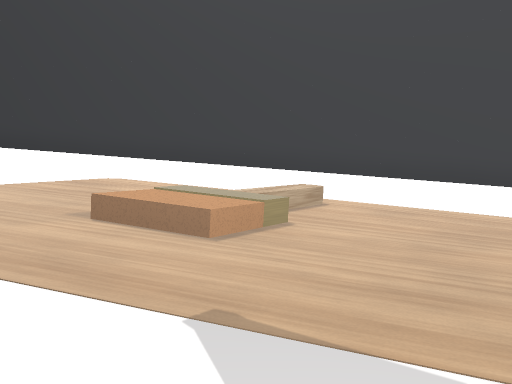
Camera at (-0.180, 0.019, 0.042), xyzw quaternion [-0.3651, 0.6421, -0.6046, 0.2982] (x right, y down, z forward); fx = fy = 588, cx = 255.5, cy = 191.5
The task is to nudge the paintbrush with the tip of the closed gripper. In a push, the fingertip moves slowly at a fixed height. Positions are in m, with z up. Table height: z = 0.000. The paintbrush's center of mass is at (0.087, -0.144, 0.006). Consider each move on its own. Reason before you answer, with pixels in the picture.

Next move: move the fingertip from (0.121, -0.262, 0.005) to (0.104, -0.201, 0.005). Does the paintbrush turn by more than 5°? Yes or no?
Center of mass: (226, 203)
Path: (347, 196) to (293, 200)
The line of the push goes through the center of mass.
That leaves almost no lever to turn it.
Answer: No

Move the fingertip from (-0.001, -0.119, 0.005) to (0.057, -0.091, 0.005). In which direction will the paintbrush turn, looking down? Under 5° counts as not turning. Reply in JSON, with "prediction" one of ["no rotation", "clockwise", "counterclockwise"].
Center of mass: (226, 203)
Path: (288, 235) to (158, 216)
Looking along the push, its line passes 0.061 m left of the center of mass.
Pushing on the left turns it clockwise.
Answer: {"prediction": "clockwise"}

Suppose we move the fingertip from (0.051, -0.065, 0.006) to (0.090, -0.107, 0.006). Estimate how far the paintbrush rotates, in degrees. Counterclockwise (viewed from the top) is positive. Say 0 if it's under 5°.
Center of mass: (226, 203)
Path: (108, 218) to (162, 204)
Looking along the push, its line passes 0.027 m left of the center of mass.
Pushing on the left turns it clockwise.
Answer: -9

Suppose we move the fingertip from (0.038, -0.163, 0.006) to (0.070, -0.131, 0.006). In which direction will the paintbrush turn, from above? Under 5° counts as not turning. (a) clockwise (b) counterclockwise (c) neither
Center of mass: (226, 203)
Path: (313, 215) to (222, 208)
Looking along the push, its line passes 0.021 m left of the center of mass.
Pushing on the left turns it clockwise.
Answer: a
